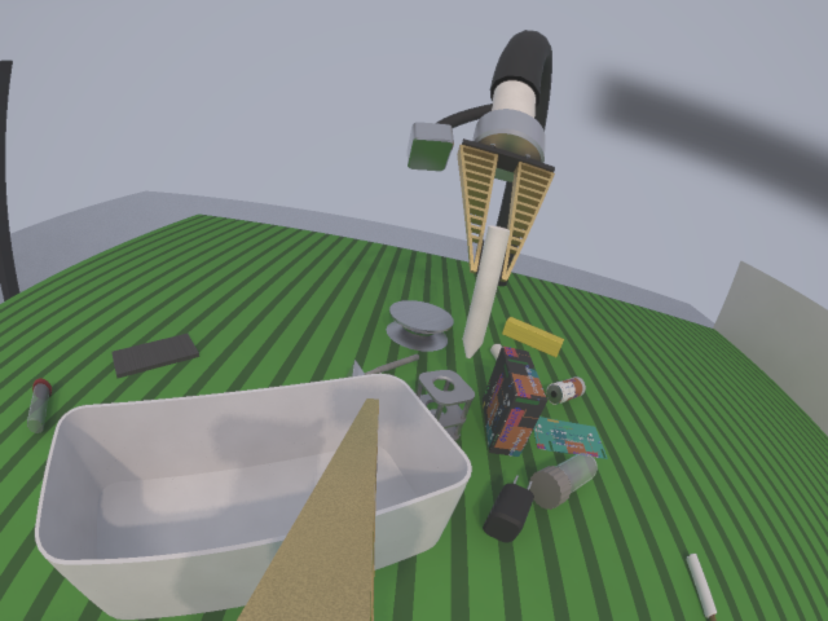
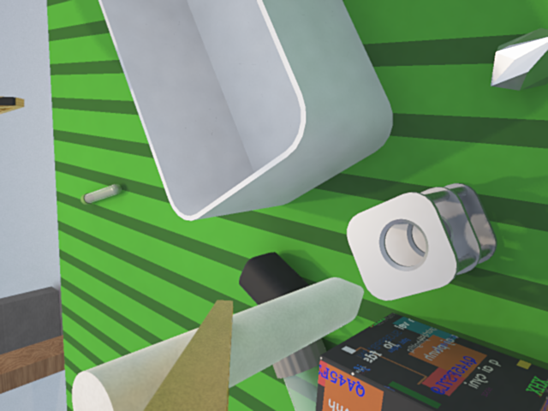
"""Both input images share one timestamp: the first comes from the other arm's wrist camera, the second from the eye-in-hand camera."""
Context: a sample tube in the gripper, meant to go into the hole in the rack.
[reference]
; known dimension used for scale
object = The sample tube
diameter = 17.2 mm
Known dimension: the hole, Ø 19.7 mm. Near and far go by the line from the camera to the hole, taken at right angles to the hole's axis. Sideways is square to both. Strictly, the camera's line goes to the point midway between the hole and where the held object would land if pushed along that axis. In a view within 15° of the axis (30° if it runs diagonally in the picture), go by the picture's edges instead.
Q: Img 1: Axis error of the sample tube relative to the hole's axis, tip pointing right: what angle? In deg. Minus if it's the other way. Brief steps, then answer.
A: Tip at (468, 356)
50 mm back along its center line: (482, 302)
If it were straight, that would be at (484, 304)
The difference has a component of 2.8 px left
At about 1.25 px/mm, that's 2.8 / 1.25 = 2.2 mm
Its rear end leans asin(2.2 / 50) = 3° that way, so its tip points right
Final answer: +3
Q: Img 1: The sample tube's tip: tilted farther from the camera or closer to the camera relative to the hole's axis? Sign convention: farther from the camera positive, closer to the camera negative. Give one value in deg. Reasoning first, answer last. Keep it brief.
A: If it were straight, the sample tube would be seen about 61° from end-on
It's seen about 63° from end-on
Its rear end leans 63 - 61 = 2° farther from the camera, so its tip points closer to the camera
Final answer: -2
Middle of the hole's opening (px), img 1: (444, 383)
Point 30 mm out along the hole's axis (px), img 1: (453, 355)
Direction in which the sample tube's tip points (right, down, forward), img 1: [-0.16, 0.91, 0.39]
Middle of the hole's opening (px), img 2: (402, 245)
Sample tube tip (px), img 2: (358, 291)
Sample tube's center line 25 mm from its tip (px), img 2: (323, 307)
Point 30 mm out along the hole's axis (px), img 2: (367, 258)
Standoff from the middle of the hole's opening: 32.1 mm
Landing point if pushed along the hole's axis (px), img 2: (397, 273)
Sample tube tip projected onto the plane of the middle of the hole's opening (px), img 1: (458, 386)
